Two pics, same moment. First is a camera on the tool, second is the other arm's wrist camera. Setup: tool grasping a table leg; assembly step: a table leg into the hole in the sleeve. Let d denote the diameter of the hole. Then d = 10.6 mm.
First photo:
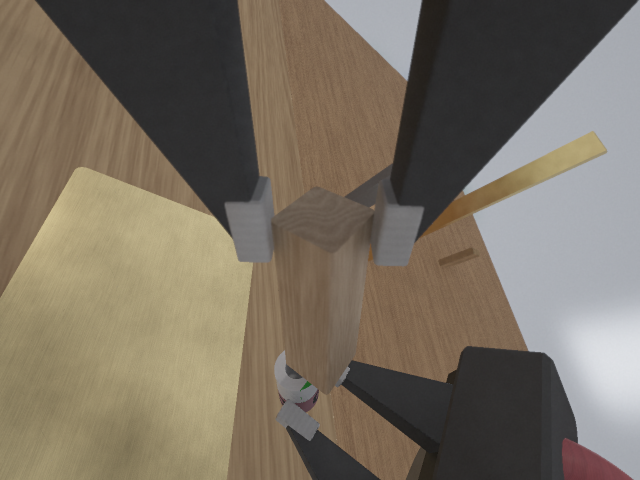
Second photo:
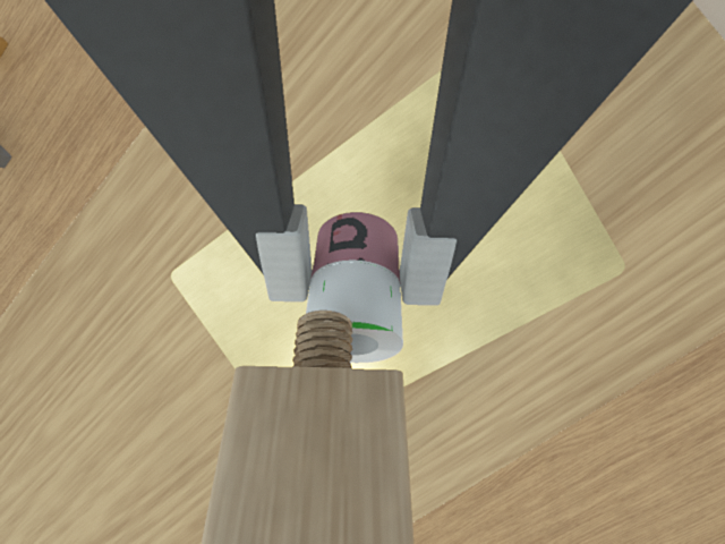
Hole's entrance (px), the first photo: (296, 367)
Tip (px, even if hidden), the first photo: (321, 369)
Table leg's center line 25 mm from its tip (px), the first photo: (321, 342)
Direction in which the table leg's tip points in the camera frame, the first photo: [0.00, 0.72, 0.69]
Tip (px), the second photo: (324, 323)
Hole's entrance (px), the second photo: (352, 345)
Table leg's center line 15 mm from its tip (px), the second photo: (319, 412)
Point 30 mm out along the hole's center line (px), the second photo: (342, 534)
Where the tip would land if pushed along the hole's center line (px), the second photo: (325, 321)
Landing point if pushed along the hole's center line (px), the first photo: (321, 369)

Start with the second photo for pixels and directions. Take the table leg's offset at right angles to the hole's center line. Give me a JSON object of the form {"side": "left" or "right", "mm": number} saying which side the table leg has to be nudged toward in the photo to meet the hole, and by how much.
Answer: {"side": "right", "mm": 6}

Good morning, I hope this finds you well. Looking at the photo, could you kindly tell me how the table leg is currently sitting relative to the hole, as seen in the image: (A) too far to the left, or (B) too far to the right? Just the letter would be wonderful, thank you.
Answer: A

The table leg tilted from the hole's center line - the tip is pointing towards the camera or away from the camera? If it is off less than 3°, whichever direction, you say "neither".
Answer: neither

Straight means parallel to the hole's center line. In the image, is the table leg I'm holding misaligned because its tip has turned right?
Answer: No

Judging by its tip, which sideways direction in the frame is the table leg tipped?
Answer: Left

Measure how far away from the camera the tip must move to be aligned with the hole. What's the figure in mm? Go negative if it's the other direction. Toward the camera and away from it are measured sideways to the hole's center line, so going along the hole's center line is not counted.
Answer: 10
